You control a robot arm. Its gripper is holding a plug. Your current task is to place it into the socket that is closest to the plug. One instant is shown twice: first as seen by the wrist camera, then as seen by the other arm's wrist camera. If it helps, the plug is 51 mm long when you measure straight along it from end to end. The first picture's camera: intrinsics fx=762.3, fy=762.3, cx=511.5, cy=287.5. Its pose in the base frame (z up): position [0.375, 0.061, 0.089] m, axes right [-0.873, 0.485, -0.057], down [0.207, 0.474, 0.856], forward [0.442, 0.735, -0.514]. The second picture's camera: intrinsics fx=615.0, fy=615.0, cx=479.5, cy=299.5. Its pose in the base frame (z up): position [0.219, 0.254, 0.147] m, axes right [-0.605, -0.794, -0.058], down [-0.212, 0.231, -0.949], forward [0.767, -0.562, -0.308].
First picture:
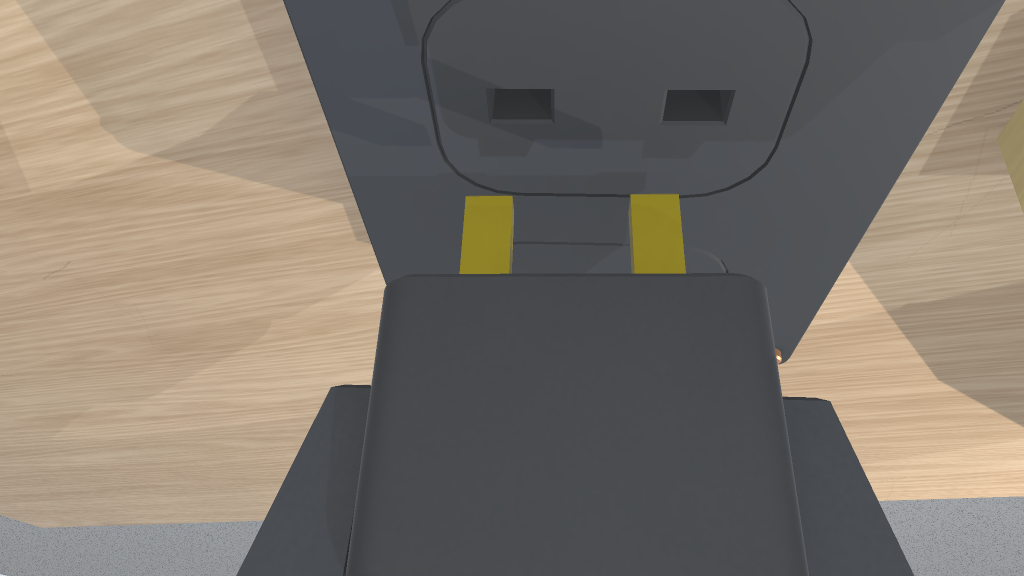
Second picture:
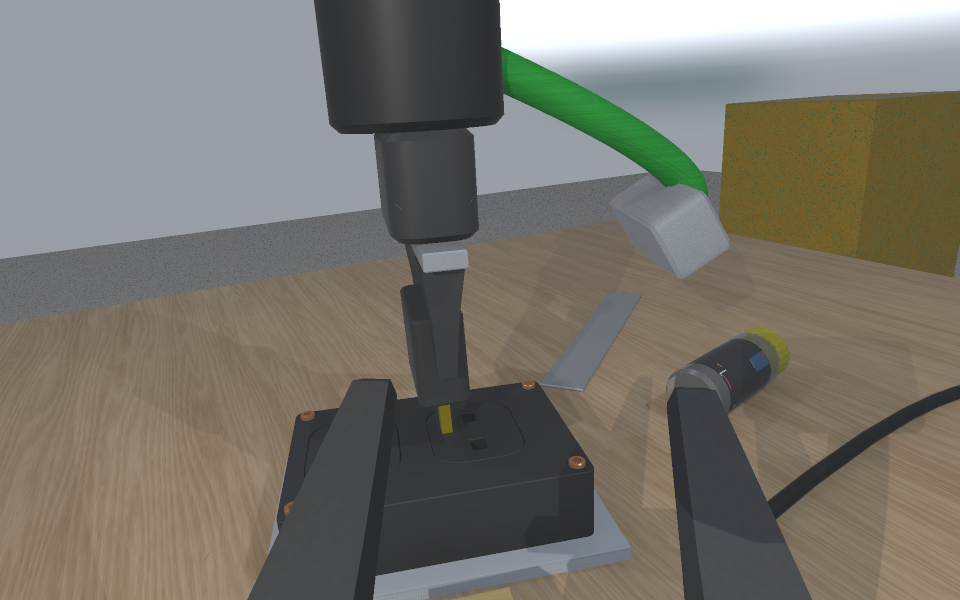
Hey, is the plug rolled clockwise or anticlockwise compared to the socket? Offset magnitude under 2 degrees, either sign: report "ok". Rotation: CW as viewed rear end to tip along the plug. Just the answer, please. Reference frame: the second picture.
ok
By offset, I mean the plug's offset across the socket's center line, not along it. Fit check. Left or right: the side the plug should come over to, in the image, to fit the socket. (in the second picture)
Right
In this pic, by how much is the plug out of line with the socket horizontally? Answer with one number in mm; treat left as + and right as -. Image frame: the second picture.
+12 mm
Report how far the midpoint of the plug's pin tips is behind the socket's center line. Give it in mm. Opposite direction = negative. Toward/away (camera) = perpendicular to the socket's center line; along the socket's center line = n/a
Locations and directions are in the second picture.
3
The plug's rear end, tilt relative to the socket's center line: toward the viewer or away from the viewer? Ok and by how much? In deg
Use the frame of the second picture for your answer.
1 degree toward
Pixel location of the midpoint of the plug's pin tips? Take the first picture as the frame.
[571, 201]
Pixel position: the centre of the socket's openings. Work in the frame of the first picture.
[607, 107]
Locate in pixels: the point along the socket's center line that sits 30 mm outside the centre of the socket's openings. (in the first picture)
[610, 315]
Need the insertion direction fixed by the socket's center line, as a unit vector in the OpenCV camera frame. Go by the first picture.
[0.06, -0.86, 0.51]
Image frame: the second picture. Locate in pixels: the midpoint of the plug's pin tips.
[442, 416]
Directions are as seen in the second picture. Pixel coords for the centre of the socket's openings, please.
[473, 429]
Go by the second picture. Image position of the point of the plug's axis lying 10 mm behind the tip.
[439, 394]
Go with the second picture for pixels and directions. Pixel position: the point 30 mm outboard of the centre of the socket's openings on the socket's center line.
[468, 362]
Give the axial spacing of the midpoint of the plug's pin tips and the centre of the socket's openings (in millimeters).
6
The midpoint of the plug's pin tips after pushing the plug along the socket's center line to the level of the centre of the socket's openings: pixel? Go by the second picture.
[443, 428]
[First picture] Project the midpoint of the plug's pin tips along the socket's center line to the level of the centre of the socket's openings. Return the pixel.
[571, 167]
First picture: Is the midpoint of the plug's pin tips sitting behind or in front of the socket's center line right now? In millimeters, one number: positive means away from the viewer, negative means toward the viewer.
12
